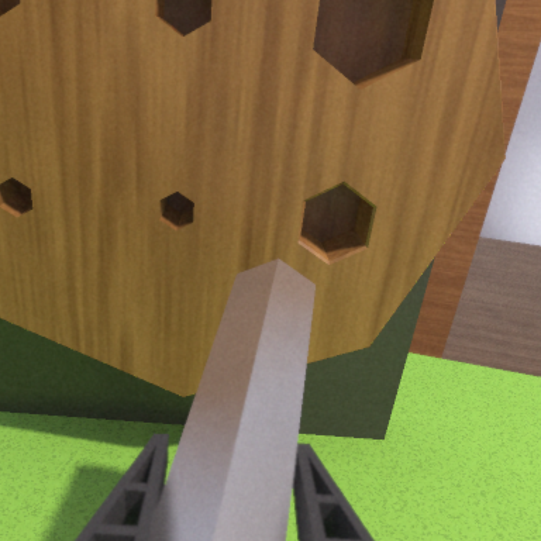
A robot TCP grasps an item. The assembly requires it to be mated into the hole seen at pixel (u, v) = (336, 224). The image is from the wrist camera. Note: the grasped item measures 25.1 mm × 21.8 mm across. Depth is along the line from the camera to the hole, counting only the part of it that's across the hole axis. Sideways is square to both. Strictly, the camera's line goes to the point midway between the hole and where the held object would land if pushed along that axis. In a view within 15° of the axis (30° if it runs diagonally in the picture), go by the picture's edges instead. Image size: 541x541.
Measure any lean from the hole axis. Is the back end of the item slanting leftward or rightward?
It slants leftward.
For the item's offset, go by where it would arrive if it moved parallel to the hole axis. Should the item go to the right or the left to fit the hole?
It should go to the right.
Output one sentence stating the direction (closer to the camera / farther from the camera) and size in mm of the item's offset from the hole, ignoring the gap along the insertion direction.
The item is 0.8 mm farther from the camera.
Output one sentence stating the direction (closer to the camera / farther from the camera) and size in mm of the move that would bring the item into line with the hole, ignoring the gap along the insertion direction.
Move it 0.8 mm closer to the camera.
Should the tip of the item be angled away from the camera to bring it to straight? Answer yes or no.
yes
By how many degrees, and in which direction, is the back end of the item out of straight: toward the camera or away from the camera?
4.7°, away from the camera
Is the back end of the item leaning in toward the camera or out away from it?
away
